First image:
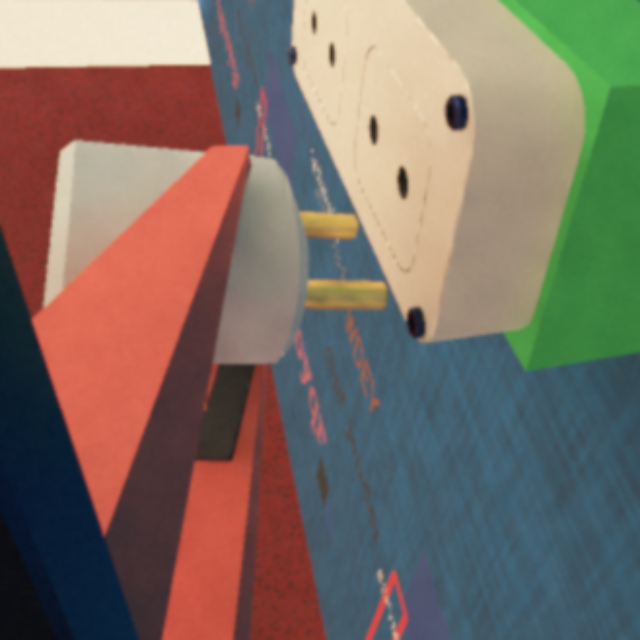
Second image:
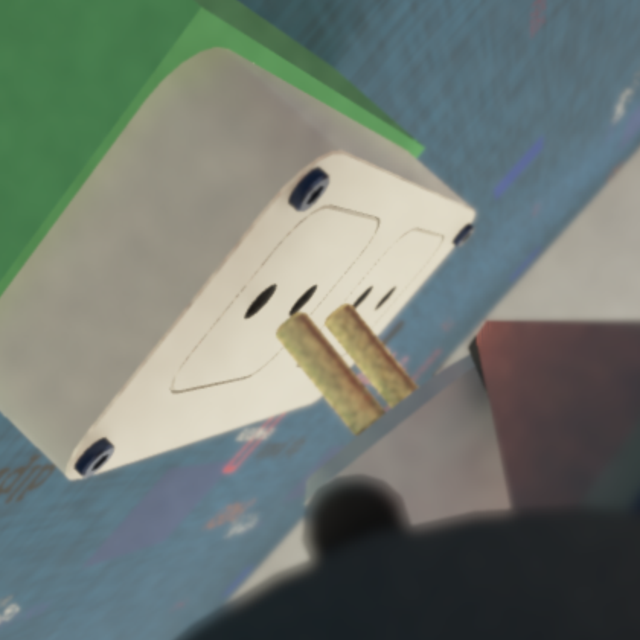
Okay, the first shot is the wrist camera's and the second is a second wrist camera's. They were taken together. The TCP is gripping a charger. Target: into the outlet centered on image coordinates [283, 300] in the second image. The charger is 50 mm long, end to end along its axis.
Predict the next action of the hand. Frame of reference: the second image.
Tilt the charger's tail end 9 deg toward the top of the picture and 3 deg to the near side, pivoting on its tip. Move the charger 1.2 mm toward the bottom of the picture and 23.3 mm to the far side. Then push it straight in.
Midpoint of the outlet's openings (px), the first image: (387, 155)
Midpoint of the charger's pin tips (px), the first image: (368, 259)
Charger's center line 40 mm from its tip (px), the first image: (119, 249)
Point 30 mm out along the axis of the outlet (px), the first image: (229, 164)
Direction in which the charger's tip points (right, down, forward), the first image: [0.91, 0.10, 0.40]
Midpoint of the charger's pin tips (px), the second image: (313, 316)
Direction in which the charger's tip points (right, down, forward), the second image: [-0.62, -0.78, 0.06]
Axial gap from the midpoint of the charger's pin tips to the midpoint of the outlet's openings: 9.6 mm
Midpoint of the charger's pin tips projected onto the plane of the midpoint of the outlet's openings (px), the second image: (256, 263)
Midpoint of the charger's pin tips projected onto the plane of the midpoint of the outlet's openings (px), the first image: (421, 254)
